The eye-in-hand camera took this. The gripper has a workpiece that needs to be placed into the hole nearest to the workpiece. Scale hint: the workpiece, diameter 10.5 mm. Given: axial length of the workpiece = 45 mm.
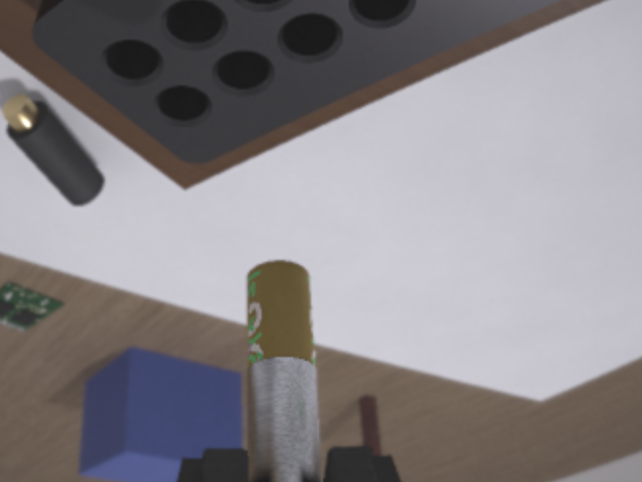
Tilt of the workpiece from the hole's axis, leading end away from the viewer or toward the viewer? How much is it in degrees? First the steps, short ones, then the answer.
Leading end at [277, 276]
30 mm back along its center line: [283, 450]
If it were straight, that would be at [286, 453]
The difference has a component of 3.2 px toward the viewer
At about 1.77 px/mm, that's 3.2 / 1.77 = 1.8 mm
Its back end leans asin(1.8 / 30) = 3° that way, so its leading end points away from the viewer
So: away, 3°

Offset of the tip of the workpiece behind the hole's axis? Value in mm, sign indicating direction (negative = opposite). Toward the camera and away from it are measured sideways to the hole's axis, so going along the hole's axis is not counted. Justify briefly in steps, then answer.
Leading end at [277, 276], hole at [243, 74]
Gap along the axis ≈ 52.1 mm
Pushed straight in, it lands at [265, 62]
Its miss has a component of 10.6 px toward the viewer
Scale that way ≈ 3.42 px/mm
Offset = 10.6 / 3.42 = 3.1 mm
So: -3.1

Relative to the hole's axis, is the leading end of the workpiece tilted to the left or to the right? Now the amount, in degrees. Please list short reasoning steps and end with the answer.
Leading end at [277, 276]
30 mm back along its center line: [283, 450]
If it were straight, that would be at [286, 453]
The difference has a component of 2.7 px to the left
At about 6.91 px/mm, that's 2.7 / 6.91 = 0.4 mm
Its back end leans asin(0.4 / 30) = 1° that way, so its leading end points to the right
So: right, 1°

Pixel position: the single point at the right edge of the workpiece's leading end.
[308, 275]

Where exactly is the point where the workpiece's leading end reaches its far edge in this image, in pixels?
[277, 292]

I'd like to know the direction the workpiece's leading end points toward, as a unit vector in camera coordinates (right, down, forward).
[0.00, -0.80, 0.59]

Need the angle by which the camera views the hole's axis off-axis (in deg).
43°
